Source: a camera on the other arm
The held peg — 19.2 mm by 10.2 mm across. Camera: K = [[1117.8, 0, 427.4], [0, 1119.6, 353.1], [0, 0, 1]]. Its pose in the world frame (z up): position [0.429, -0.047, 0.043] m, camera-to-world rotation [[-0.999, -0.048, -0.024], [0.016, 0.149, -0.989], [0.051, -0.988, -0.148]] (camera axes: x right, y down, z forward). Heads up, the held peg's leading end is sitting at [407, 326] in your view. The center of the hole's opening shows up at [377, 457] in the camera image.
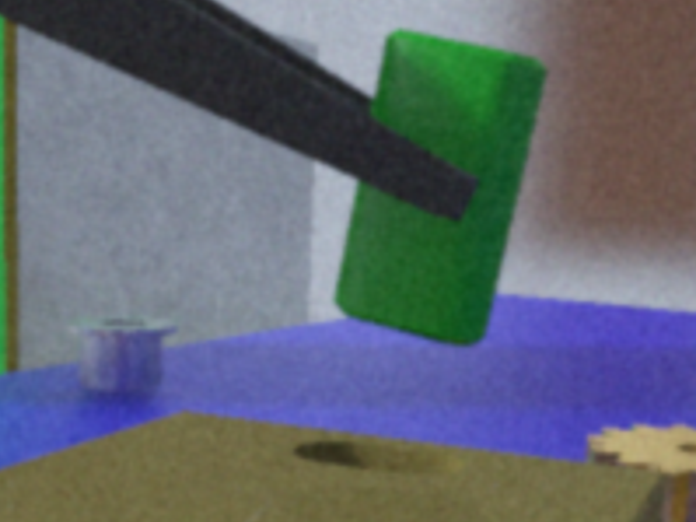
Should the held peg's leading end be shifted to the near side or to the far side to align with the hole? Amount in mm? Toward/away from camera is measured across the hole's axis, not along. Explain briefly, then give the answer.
Tip at [407, 326], hole at [377, 457]
Gap along the axis ≈ 15.3 mm
Pushed straight in, it lands at [401, 451]
Its miss has a component of 7.0 px to the far side
Scale that way ≈ 1.97 px/mm
Offset = 7.0 / 1.97 = 3.6 mm
Final answer: Near side, 3.6 mm
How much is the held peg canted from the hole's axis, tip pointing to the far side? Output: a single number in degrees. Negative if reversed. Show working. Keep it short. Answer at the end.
If it were straight, the held peg would be seen about 83° from end-on
It's seen about 78° from end-on
Its tail end leans 83 - 78 = 5° to the near side, so its tip points to the far side
Final answer: 5
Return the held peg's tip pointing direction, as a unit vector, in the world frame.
[0.16, -0.08, -0.98]
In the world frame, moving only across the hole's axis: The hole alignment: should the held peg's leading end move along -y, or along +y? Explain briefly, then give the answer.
Move right ≈ -2.8 mm, along [-1.00, -0.01, 0.00]
Move to the far side ≈ -3.5 mm, along [0.01, -1.00, 0.00]
y: -2.8 × -0.01 + -3.5 × -1.0 = 3.5 mm
Final answer: +y
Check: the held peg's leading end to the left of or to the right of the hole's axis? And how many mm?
Right, 2.8 mm
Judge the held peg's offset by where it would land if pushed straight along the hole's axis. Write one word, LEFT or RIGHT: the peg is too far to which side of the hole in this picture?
RIGHT
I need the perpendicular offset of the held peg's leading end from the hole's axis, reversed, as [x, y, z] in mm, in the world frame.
[2.8, 3.5, 0.0]
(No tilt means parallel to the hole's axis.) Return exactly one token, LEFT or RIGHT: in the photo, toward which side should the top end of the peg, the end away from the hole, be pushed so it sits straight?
LEFT
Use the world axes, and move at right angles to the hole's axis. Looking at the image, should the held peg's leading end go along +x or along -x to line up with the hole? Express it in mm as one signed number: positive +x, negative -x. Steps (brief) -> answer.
Move right ≈ -2.8 mm, along [-1.00, -0.01, 0.00]
Move to the far side ≈ -3.5 mm, along [0.01, -1.00, 0.00]
x: -2.8 × -1.0 + -3.5 × 0.01 = 2.8 mm
Final answer: 2.8
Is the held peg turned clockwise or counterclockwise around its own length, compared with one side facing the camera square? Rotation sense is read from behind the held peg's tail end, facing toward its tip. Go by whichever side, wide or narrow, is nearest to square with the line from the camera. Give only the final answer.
Clockwise
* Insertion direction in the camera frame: [-0.05, 0.99, 0.15]
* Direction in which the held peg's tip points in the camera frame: [-0.21, 0.95, 0.22]
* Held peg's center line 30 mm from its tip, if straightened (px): [419, 70]
